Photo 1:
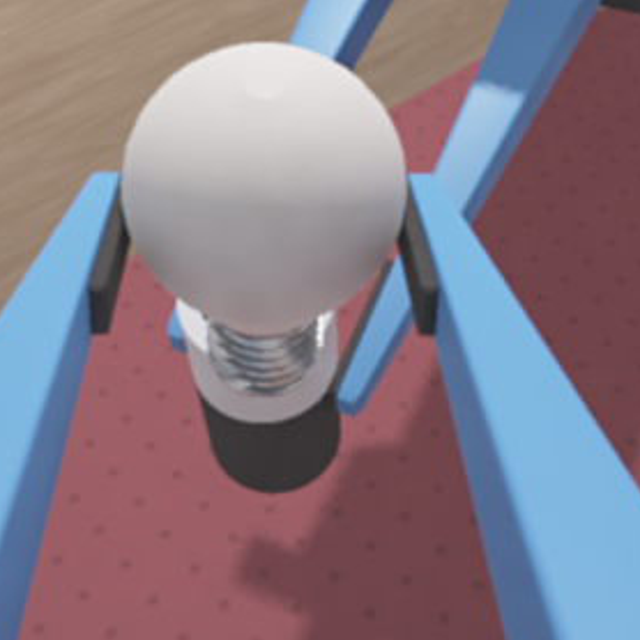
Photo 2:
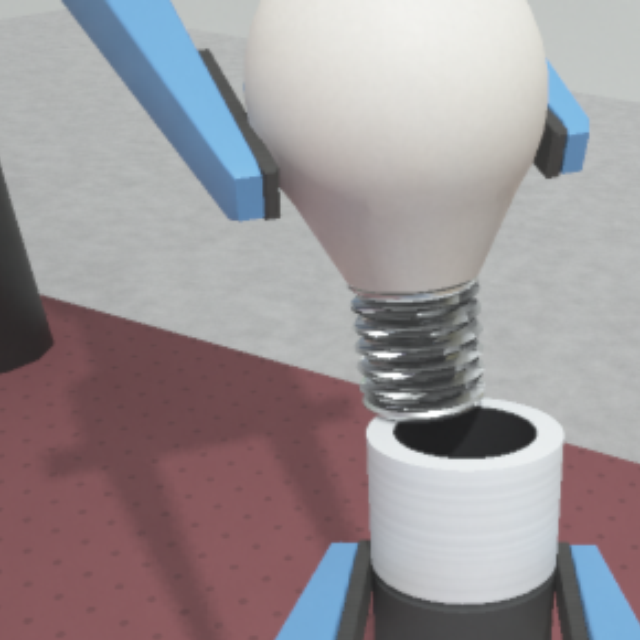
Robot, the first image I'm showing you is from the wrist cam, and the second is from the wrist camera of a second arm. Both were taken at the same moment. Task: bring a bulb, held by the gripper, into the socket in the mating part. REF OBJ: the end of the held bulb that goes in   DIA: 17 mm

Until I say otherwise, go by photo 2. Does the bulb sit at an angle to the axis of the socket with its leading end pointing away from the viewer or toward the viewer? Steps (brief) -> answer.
Leading end at (423, 399)
30 mm back along its center line: (403, 164)
If it were straight, that would be at (421, 162)
The difference has a component of 1.2 px toward the viewer
At about 1.09 px/mm, that's 1.2 / 1.09 = 1.1 mm
Its tail end leans asin(1.1 / 30) = 2° that way, so its leading end points away from the viewer
Final answer: away
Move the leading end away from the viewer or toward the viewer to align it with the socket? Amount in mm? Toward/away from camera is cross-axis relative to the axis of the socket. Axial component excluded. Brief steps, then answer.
Photo 2: leading end at (423, 399), socket at (465, 430)
Photo 1: leading end at (263, 349), socket at (255, 294)
Let g be the gap along the axis, d the offset away from photo 2's camera, and s the offset to the right in photo 2
s ≈ -5.4 mm
In photo 2 it looks 4.1 mm out along the axis: 0.93 g + 0.37 d + 0.01 s = 4.1
In photo 1 it looks -8.2 mm out along the axis: 0.57 g - 0.7 d + 0.42 s = -8.2
Solving: g = 0.8 mm, d = 9.1 mm
Final answer: toward, 9.1 mm
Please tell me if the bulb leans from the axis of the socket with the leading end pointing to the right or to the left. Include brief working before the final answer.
Leading end at (423, 399)
30 mm back along its center line: (403, 164)
If it were straight, that would be at (421, 162)
The difference has a component of 17.7 px to the left
At about 8.38 px/mm, that's 17.7 / 8.38 = 2.1 mm
Its tail end leans asin(2.1 / 30) = 4° that way, so its leading end points to the right
Final answer: right
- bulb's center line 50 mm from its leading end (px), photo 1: (264, 114)
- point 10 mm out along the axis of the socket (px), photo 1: (250, 256)
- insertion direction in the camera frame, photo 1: [0.08, 0.69, 0.72]
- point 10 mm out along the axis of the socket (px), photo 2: (466, 354)
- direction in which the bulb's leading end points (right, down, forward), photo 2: [0.06, 0.87, 0.49]
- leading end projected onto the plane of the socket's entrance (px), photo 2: (424, 405)
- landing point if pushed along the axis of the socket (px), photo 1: (263, 352)
